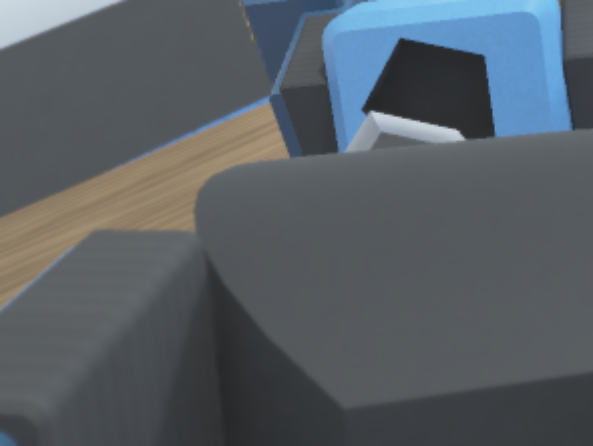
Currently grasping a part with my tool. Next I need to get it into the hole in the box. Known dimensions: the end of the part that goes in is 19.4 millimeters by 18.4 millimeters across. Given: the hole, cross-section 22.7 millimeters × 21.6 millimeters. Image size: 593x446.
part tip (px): (397, 178)
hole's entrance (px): (431, 103)
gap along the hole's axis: 29 mm
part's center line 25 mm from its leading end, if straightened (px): (350, 254)
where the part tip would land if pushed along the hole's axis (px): (434, 119)
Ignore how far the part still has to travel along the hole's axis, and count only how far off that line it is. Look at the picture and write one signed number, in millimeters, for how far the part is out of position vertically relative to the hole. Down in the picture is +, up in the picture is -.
+3 mm
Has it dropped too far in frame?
Yes
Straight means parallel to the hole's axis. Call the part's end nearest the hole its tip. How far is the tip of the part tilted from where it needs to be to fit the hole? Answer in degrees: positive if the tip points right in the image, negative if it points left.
-20°
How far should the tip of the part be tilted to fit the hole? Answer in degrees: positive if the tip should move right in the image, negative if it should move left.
+20°
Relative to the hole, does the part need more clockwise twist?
No.
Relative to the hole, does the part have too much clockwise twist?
Yes.
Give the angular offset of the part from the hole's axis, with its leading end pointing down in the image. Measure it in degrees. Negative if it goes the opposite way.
3
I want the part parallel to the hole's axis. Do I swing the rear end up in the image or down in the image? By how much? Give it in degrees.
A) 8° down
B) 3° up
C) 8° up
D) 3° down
D
